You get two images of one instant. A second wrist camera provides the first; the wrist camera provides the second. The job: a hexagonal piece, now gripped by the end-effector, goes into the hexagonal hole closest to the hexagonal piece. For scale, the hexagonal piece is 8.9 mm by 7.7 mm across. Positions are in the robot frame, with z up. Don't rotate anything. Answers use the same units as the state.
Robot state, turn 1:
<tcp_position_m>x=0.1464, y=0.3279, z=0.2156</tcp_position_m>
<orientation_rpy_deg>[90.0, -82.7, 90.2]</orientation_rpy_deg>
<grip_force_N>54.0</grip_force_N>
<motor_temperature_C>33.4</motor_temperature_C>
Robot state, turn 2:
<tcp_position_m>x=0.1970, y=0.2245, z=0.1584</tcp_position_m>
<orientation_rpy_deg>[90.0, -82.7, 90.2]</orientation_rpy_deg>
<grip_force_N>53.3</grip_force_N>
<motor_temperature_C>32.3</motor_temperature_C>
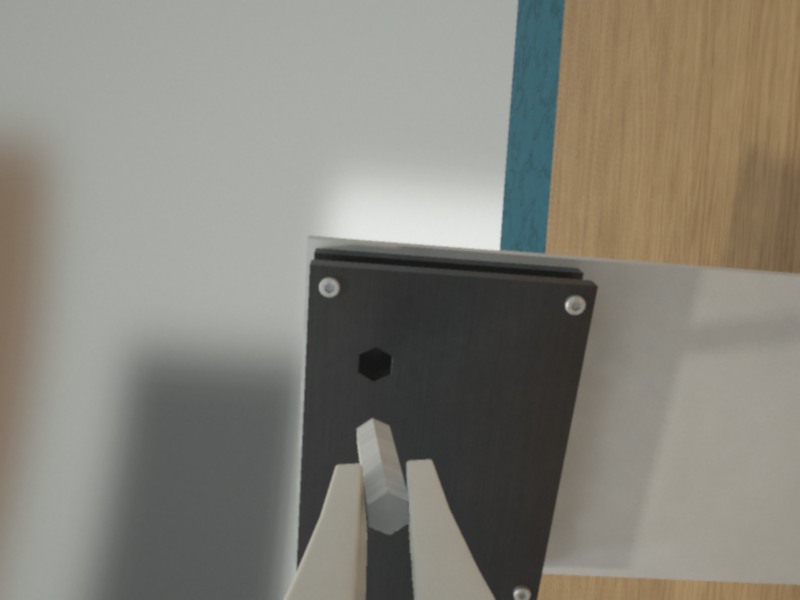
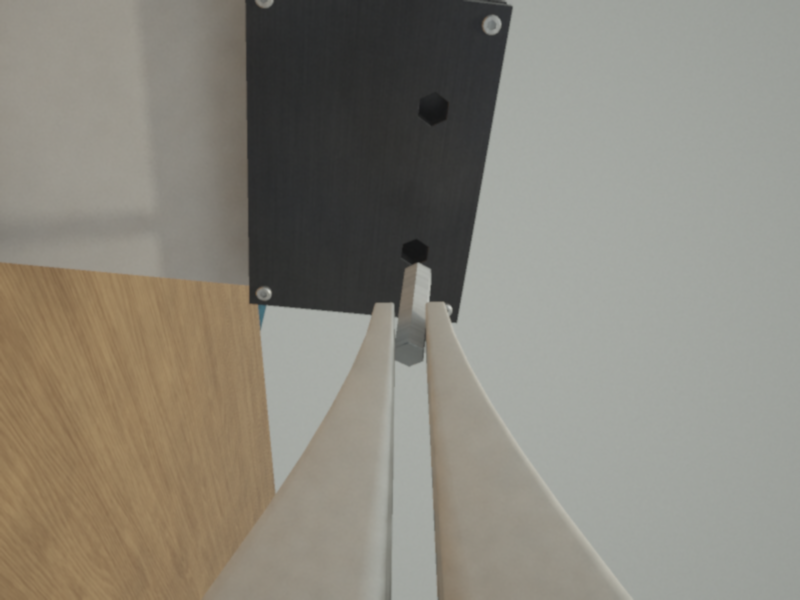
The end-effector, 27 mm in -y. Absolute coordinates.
x=0.1970, y=0.1975, z=0.1584
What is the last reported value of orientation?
[90.0, -82.7, 90.2]
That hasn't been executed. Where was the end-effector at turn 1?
x=0.1464, y=0.3279, z=0.2156
